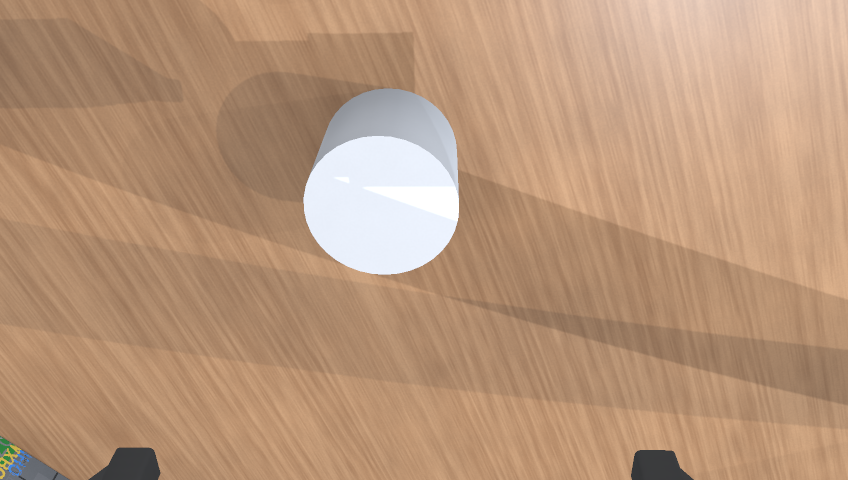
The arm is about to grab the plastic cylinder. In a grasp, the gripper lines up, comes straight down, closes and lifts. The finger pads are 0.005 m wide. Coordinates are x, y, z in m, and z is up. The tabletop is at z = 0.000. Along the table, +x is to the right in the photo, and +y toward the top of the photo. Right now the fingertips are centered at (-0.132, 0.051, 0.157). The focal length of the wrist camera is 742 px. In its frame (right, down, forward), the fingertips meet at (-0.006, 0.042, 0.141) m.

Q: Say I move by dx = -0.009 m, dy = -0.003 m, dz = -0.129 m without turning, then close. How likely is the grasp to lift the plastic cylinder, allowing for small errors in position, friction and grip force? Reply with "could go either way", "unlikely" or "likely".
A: likely

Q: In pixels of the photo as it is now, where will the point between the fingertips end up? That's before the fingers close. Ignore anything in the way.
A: (388, 183)

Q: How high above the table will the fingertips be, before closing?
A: 0.027 m
